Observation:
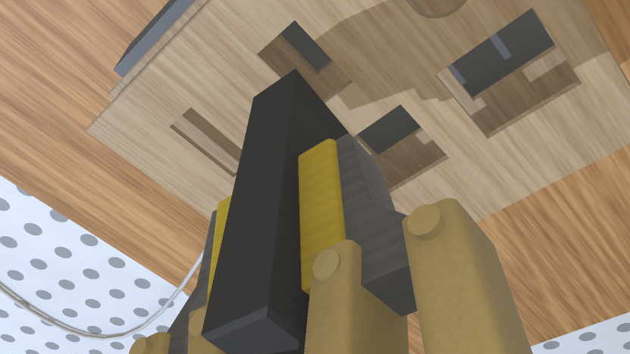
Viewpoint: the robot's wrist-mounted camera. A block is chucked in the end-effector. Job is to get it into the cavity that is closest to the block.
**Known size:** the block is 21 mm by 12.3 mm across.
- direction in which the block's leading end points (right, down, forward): [0.06, -0.67, 0.74]
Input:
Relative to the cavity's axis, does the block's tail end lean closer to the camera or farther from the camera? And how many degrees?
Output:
0°
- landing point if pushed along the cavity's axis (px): (304, 84)
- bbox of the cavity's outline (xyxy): [256, 20, 353, 110]
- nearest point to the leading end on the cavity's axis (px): (303, 96)
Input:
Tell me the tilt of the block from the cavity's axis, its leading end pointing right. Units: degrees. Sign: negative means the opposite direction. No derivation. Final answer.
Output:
0
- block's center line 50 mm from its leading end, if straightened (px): (288, 277)
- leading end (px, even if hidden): (302, 113)
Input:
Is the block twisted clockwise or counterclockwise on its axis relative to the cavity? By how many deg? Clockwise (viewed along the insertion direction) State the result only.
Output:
clockwise, 5°
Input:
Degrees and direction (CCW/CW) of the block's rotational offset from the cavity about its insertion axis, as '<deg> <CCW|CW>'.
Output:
5 CW
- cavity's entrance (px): (305, 68)
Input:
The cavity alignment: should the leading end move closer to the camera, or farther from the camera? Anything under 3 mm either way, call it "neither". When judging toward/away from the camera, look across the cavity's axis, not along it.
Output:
closer
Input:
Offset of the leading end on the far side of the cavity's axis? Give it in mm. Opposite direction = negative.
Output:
+4.5
